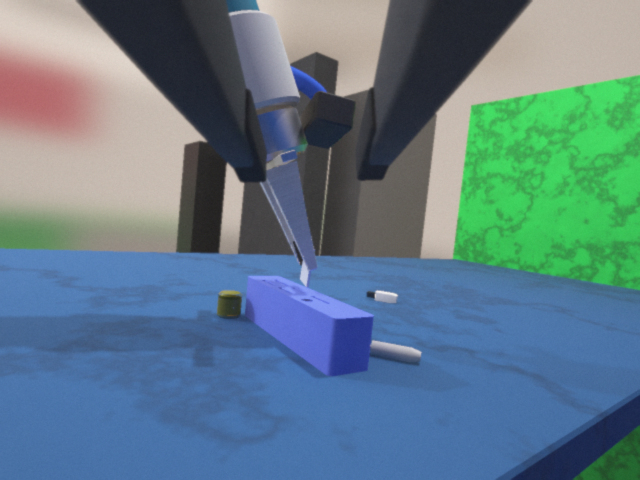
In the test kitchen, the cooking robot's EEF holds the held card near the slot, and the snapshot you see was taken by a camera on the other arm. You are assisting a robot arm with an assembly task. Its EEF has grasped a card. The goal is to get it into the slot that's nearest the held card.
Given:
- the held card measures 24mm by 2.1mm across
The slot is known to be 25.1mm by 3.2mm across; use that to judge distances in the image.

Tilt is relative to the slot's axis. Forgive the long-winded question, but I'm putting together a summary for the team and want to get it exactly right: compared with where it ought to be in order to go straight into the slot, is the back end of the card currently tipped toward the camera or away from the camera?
Toward
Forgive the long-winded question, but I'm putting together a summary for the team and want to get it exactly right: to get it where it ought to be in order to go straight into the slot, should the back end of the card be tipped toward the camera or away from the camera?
Away
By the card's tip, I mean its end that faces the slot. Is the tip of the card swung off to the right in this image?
No.
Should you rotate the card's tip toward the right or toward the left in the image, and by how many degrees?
Toward the right, 3°
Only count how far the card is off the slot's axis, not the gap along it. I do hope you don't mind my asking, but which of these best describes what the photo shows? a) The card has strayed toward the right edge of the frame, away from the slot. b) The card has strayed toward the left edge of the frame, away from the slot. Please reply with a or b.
a
